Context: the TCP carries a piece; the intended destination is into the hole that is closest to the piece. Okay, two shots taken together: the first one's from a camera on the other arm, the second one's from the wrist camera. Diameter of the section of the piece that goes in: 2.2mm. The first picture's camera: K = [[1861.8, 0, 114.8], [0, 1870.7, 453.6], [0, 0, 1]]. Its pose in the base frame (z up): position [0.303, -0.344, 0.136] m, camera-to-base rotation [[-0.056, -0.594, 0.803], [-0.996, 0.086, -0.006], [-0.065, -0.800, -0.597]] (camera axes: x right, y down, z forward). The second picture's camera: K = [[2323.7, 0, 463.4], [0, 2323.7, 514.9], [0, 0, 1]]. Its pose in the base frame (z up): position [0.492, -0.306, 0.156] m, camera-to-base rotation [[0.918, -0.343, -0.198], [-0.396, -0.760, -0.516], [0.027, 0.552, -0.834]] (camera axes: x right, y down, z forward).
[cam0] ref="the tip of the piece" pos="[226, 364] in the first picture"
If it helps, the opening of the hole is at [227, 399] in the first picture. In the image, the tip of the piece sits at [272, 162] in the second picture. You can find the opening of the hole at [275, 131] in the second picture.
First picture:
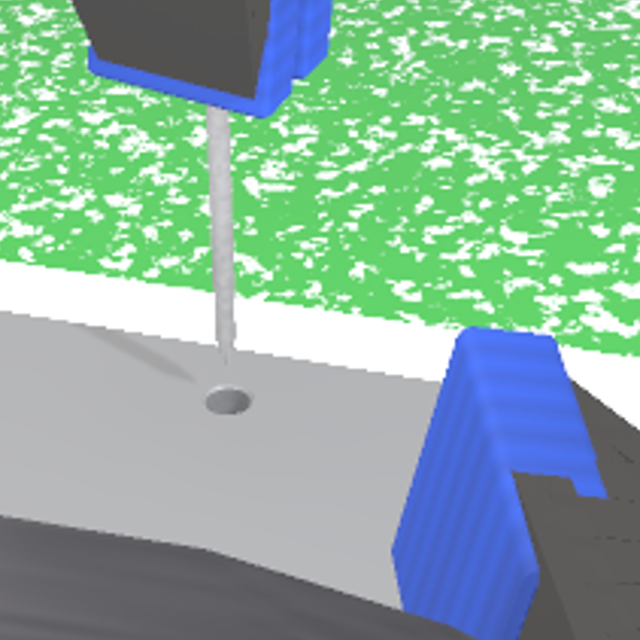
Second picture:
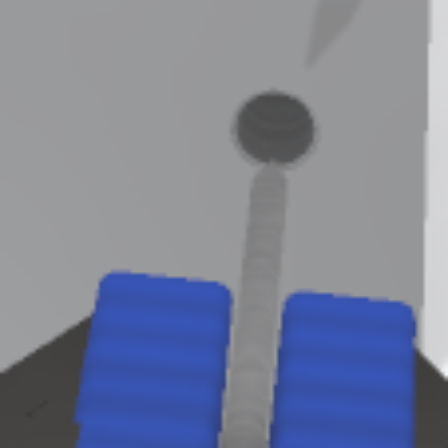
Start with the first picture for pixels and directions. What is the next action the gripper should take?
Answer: It's lined up and straight, so slide it straight in.
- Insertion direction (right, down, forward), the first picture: [0.07, 0.80, 0.60]
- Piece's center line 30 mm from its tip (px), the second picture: [246, 422]
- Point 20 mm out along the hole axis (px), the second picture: [259, 284]
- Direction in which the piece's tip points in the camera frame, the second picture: [-0.03, -0.55, 0.83]
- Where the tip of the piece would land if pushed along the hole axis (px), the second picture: [275, 131]
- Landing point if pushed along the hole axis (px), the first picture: [227, 399]
